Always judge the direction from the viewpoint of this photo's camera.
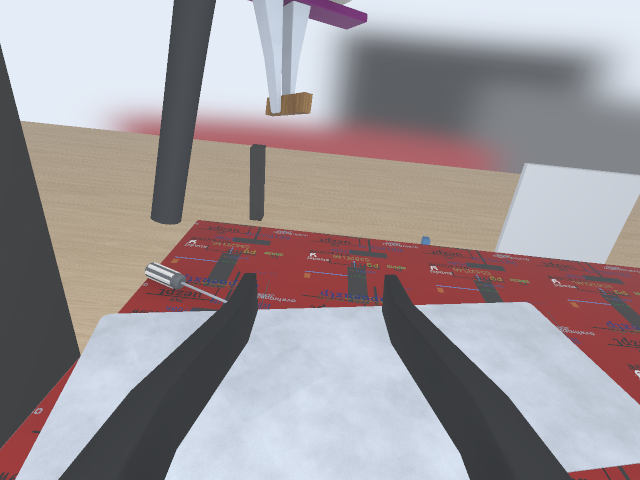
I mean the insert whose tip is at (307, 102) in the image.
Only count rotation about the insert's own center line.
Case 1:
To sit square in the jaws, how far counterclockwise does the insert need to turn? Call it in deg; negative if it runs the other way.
7
